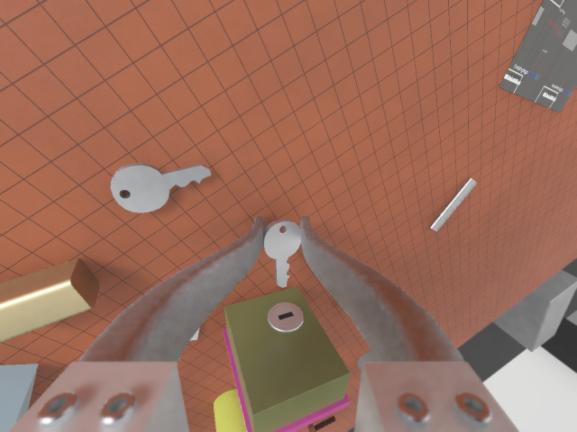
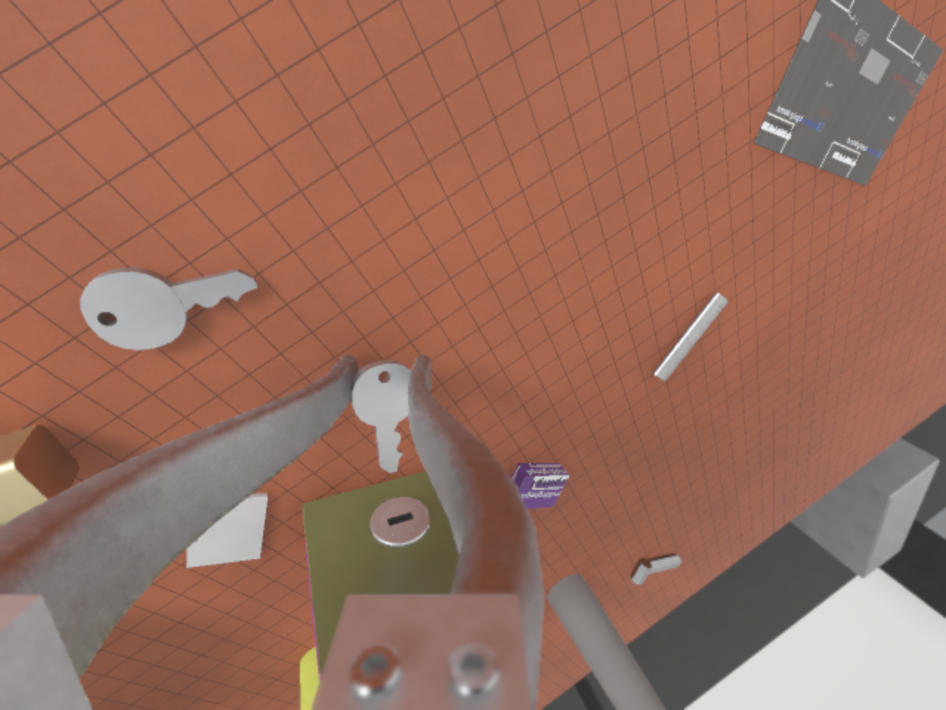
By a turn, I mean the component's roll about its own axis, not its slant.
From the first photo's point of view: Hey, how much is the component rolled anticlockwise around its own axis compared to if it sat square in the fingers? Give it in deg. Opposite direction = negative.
25
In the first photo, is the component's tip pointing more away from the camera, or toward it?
away
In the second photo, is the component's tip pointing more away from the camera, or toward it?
away
